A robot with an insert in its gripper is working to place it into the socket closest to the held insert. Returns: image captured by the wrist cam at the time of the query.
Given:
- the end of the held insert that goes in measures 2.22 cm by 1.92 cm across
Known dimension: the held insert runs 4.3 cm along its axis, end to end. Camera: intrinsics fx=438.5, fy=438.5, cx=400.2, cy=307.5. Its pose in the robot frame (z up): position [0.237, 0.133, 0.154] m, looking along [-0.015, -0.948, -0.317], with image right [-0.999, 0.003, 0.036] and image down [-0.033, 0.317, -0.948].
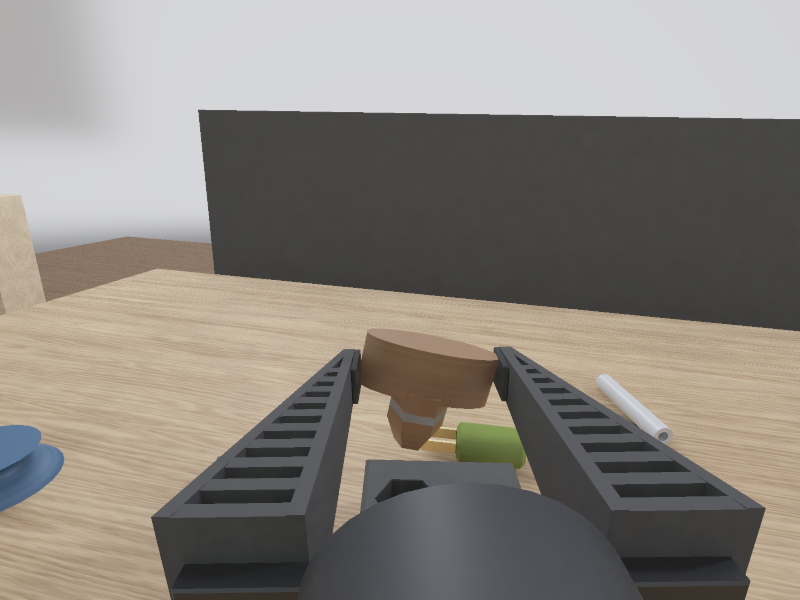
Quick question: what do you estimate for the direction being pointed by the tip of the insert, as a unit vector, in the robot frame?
[0.17, -0.01, -0.98]
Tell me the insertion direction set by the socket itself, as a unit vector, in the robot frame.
[0.00, 0.00, -1.00]
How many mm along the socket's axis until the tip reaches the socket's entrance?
23.0 mm
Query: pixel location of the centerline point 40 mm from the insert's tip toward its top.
(432, 350)
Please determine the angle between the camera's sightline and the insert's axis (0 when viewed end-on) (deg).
56 deg
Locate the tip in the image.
(409, 440)
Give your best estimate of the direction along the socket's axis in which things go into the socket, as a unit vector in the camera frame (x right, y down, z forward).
[-0.04, 0.95, 0.32]
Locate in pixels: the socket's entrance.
(407, 499)
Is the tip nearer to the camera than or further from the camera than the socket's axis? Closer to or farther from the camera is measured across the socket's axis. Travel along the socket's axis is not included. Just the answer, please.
Further
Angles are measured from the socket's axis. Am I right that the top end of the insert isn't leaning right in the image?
No
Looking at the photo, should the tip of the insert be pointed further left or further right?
It should be pointed further right.
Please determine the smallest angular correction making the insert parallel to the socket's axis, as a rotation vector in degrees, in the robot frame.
[0, 10, 0]
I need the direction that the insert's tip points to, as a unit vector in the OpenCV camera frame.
[-0.21, 0.93, 0.32]
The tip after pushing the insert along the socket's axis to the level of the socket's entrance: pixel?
(407, 487)
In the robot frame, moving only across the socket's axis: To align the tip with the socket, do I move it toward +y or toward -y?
+y
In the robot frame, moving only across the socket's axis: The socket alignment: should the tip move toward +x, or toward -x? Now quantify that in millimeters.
-x, 0.1 mm
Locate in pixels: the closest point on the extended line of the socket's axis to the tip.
(410, 450)
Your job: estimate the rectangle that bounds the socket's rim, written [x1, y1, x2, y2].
[377, 479, 438, 521]
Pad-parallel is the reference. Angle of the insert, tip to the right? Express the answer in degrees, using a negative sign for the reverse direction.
-13
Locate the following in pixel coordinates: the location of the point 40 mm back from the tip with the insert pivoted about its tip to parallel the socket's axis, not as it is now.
(413, 348)
